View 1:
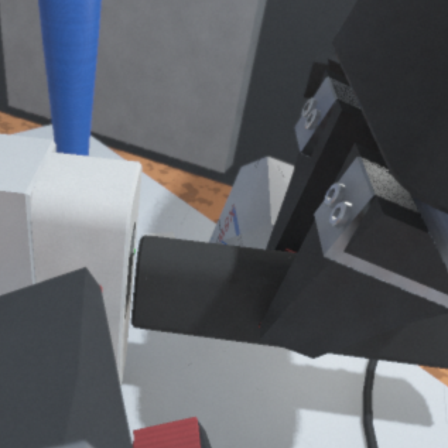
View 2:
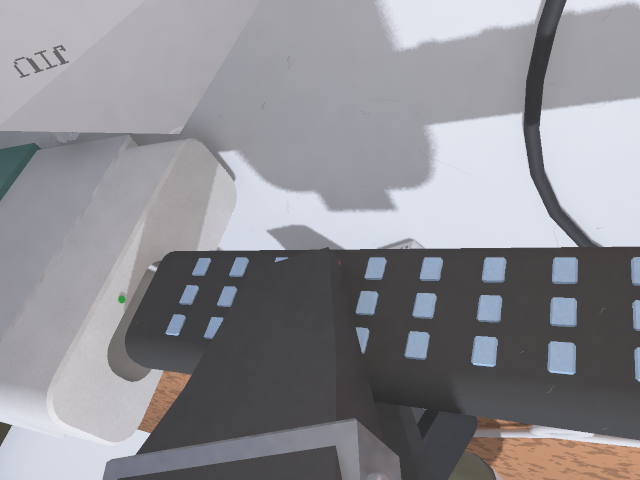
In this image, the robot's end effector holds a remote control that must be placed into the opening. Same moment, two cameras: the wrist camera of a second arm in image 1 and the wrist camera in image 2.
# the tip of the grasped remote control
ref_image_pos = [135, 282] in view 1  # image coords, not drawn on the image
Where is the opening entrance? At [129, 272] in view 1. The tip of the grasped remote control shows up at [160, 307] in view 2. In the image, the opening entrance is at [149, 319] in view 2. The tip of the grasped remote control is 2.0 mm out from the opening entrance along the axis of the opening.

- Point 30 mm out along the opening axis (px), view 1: [225, 284]
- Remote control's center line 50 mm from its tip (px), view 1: [293, 302]
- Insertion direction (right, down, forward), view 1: [-0.99, -0.13, 0.07]
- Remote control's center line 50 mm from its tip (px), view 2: [319, 317]
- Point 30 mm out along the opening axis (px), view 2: [236, 326]
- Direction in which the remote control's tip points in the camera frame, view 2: [-0.87, 0.02, 0.49]
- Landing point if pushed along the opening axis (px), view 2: [155, 307]
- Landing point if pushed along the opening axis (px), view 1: [129, 281]

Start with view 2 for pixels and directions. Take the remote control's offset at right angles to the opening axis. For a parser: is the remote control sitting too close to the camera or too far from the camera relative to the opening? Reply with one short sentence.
It is too far from the camera.

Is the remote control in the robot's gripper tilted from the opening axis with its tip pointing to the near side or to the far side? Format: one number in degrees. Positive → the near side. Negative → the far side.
0

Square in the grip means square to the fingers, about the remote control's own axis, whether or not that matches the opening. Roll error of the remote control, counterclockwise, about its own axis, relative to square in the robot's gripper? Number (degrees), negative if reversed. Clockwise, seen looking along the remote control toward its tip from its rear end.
0
